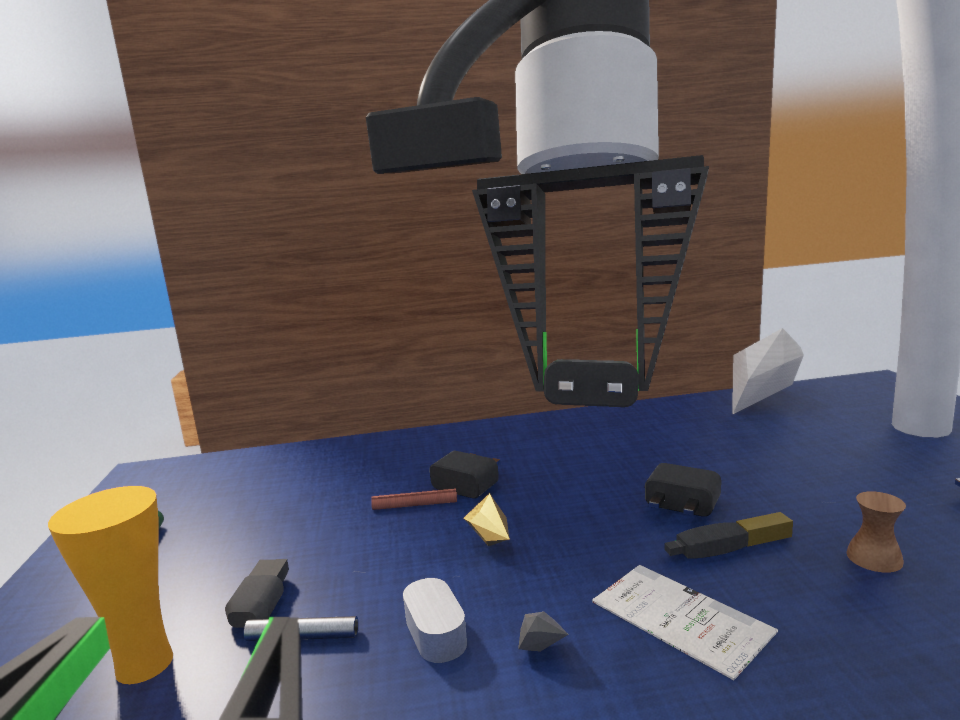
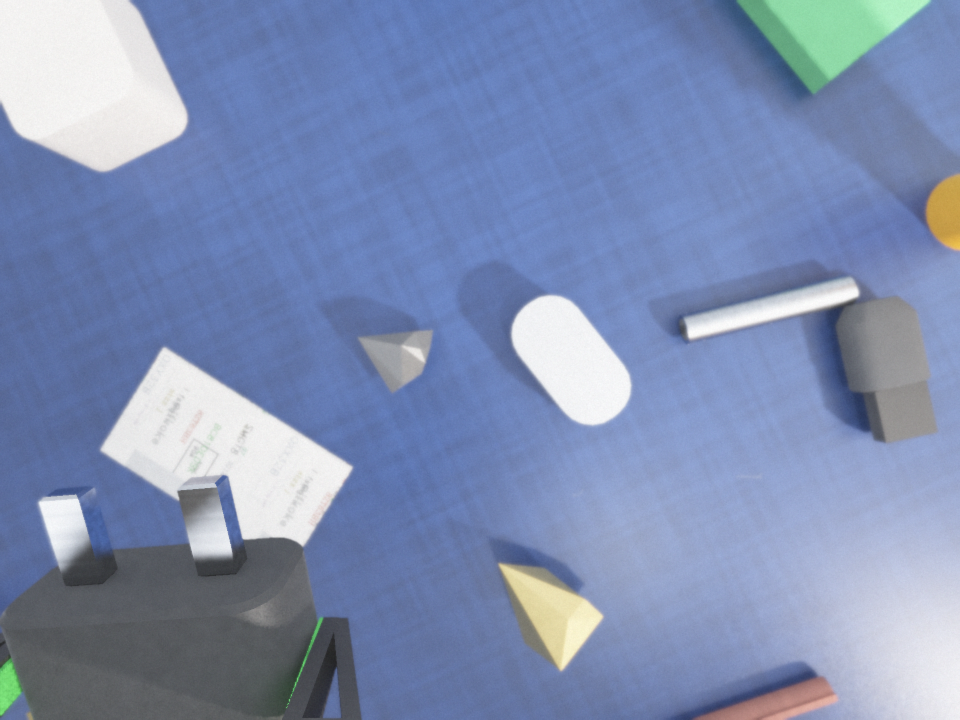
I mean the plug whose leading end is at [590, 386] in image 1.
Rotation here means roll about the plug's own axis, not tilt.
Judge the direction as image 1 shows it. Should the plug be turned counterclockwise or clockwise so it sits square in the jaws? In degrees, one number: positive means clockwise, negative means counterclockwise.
-3
